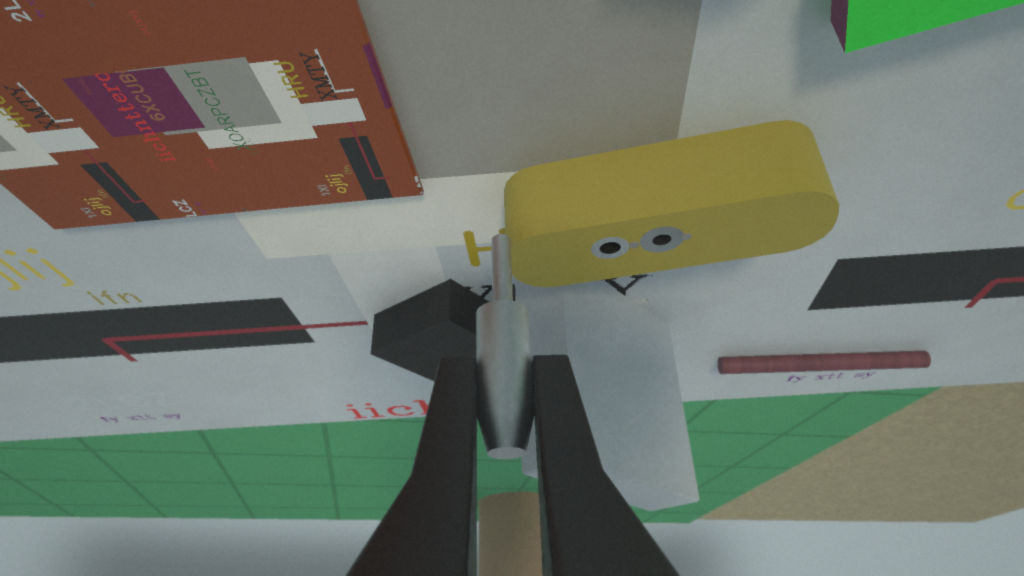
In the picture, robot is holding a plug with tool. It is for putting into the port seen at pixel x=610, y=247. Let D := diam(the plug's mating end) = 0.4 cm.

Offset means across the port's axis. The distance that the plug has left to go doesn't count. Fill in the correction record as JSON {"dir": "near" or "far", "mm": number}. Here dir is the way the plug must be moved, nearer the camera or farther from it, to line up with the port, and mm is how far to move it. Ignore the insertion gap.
{"dir": "far", "mm": 7.3}

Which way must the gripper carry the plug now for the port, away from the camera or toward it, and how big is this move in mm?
Away from the camera, 7.3 mm.

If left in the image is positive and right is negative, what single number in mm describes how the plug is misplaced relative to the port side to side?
+22.8 mm
